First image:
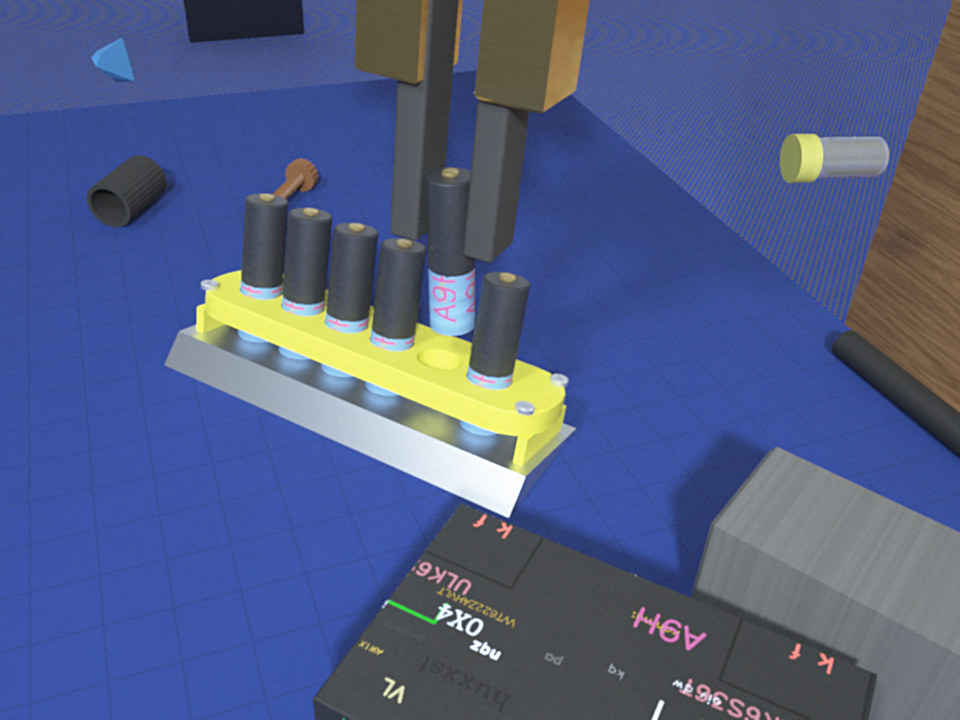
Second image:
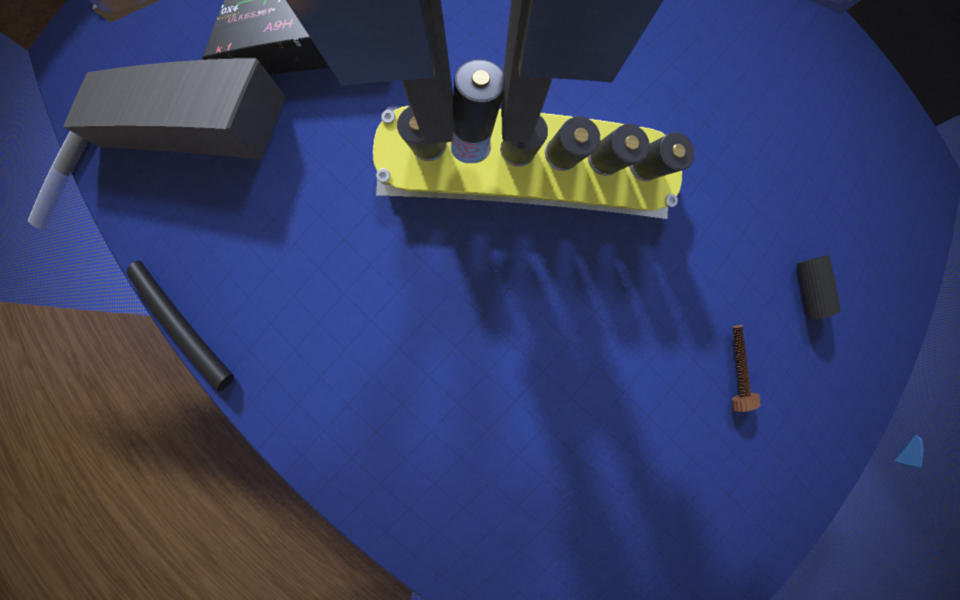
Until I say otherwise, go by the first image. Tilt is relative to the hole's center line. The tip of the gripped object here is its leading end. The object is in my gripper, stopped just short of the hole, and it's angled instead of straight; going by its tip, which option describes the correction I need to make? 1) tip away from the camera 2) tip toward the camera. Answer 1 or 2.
2
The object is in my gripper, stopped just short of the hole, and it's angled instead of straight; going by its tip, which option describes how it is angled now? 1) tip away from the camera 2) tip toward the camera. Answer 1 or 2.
1
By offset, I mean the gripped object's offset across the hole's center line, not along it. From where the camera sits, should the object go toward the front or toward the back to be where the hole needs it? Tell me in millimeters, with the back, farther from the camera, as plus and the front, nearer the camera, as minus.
-2 mm
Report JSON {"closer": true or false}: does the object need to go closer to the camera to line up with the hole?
{"closer": true}
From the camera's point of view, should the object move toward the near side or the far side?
Toward the near side.
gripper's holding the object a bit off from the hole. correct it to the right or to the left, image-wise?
to the left
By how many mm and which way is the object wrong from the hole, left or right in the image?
2 mm right
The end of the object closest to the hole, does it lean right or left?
It leans right.
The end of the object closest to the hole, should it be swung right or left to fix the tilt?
It should be swung left.
